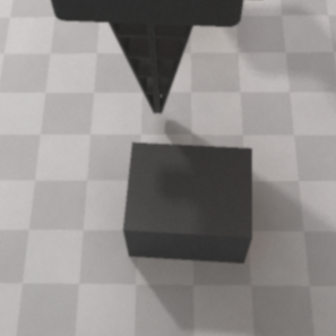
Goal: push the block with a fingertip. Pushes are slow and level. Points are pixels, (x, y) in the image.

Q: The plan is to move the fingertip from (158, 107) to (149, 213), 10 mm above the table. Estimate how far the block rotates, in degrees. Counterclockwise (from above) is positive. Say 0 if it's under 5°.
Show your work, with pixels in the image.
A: In the image, it goes mostly down.
The center of mass is at (188, 203). Projected to the push's height, it's at (188, 211).
The push's line passes left of the center of mass.
Pushing down, left of the center of mass, turns it counterclockwise.
Answer: 36
